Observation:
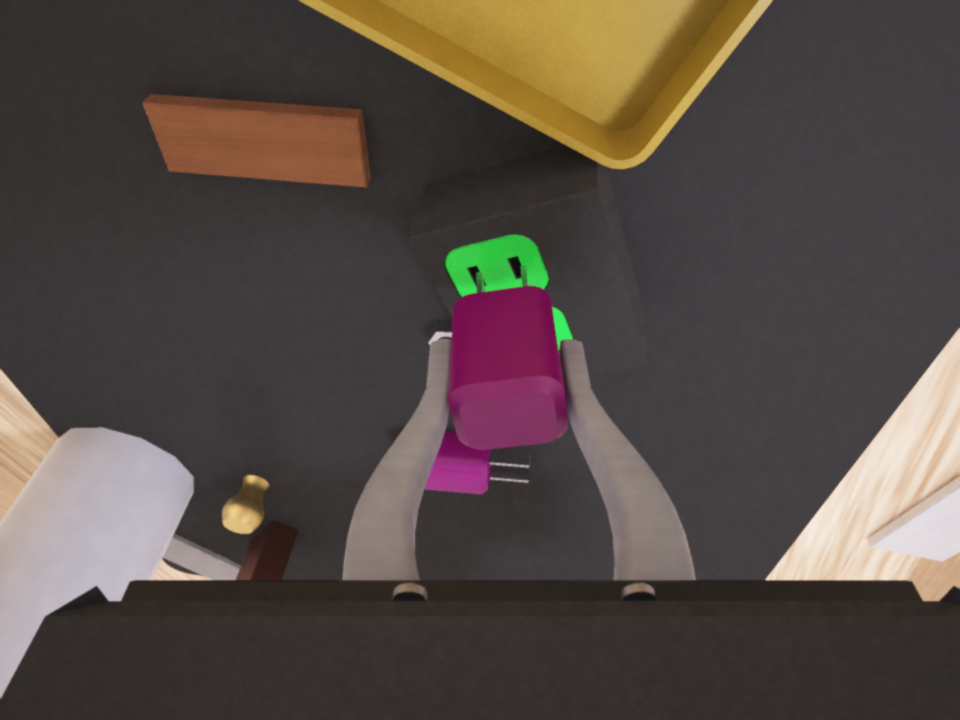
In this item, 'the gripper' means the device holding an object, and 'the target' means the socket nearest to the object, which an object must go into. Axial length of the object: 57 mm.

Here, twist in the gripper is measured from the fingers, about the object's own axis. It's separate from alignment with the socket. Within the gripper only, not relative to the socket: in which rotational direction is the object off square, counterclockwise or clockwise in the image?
Counterclockwise
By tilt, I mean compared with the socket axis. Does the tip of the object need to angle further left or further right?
Further right
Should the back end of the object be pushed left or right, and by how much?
Left, 6°
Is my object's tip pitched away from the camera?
Yes.
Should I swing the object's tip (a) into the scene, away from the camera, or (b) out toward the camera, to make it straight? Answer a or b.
b
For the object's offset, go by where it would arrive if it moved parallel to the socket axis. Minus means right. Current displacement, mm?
-1.9 mm
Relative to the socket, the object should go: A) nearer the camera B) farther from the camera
B
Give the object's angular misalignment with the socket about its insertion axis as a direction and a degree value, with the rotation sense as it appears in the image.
clockwise 11 deg
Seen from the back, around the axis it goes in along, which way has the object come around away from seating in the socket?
Clockwise
